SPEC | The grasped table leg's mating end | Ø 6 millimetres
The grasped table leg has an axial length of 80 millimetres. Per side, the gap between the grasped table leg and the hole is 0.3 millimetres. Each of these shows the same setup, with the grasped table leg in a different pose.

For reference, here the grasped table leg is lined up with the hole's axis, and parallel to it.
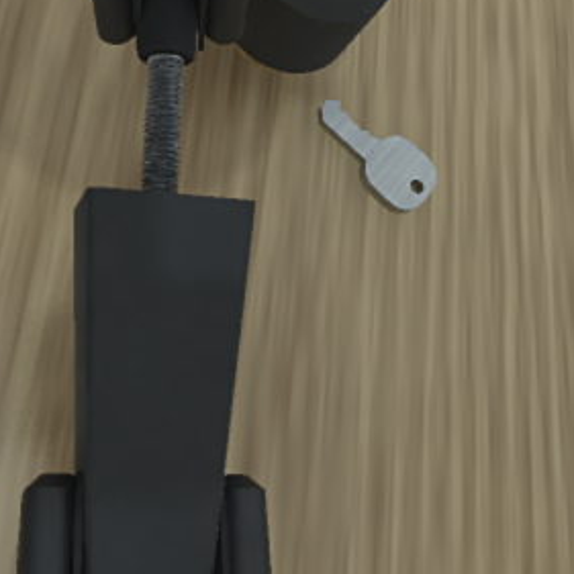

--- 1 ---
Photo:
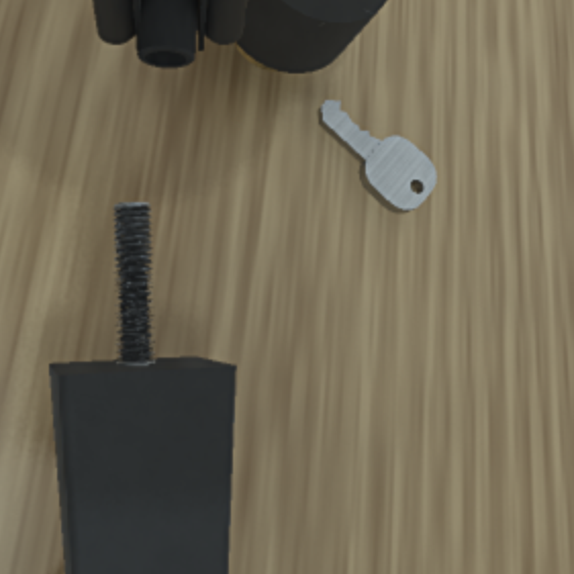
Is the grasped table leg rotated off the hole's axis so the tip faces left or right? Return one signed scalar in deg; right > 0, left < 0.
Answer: -5
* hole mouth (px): (166, 59)
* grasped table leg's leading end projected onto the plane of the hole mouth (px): (141, 55)
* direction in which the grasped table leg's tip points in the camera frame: [-0.03, -0.99, 0.16]

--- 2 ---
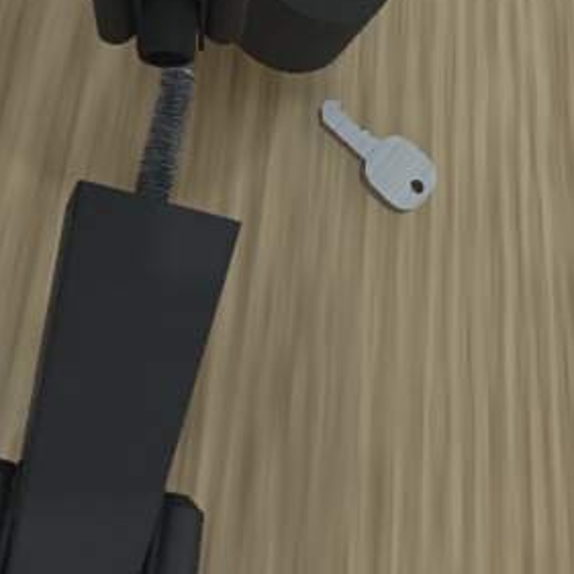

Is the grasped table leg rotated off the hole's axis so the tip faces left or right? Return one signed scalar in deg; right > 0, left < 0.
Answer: +10
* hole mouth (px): (166, 59)
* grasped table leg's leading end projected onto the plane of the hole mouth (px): (180, 64)
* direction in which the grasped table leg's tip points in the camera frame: [0.21, -0.95, 0.23]

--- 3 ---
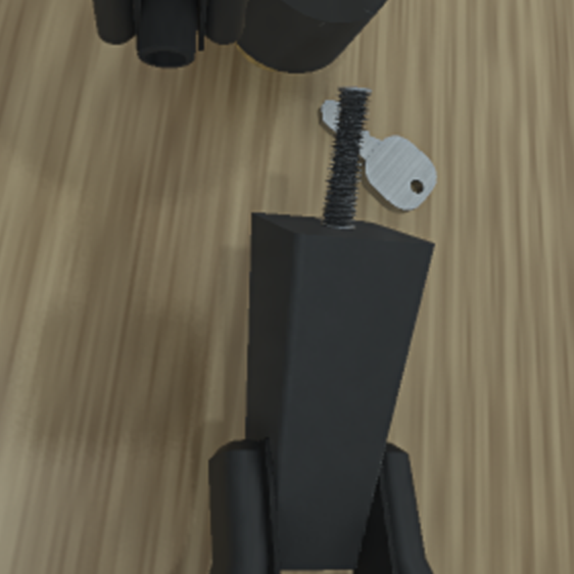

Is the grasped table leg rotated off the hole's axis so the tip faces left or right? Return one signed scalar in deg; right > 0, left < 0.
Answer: +5
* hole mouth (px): (166, 59)
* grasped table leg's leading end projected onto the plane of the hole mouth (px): (354, 83)
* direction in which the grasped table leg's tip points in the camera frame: [0.10, -0.99, -0.09]

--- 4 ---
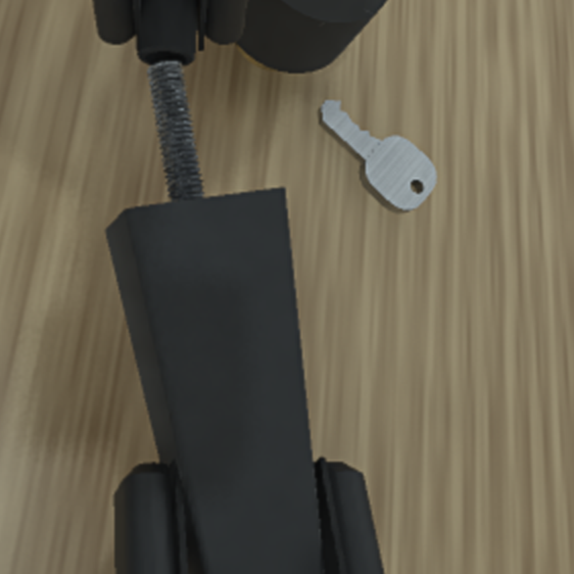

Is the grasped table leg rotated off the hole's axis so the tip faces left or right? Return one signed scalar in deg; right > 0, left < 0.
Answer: -12
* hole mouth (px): (166, 59)
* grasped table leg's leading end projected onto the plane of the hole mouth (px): (164, 62)
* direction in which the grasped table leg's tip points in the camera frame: [-0.17, -0.97, 0.15]

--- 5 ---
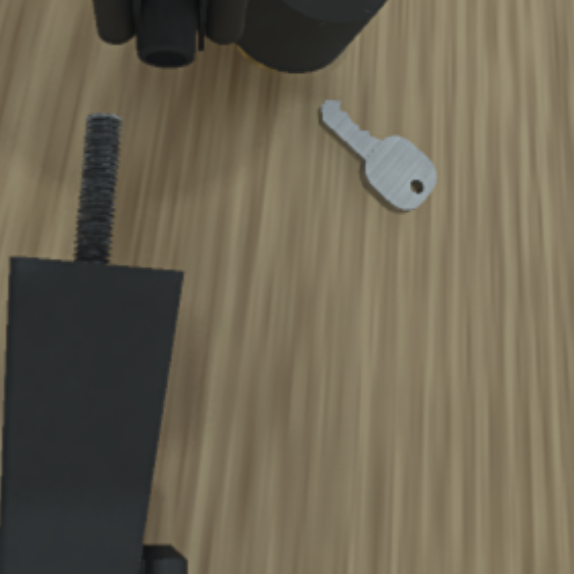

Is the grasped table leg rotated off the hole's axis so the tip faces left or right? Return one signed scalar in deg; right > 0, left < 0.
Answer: +1
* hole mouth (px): (166, 59)
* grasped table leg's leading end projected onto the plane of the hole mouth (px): (109, 56)
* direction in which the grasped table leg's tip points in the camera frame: [0.07, -0.98, 0.18]
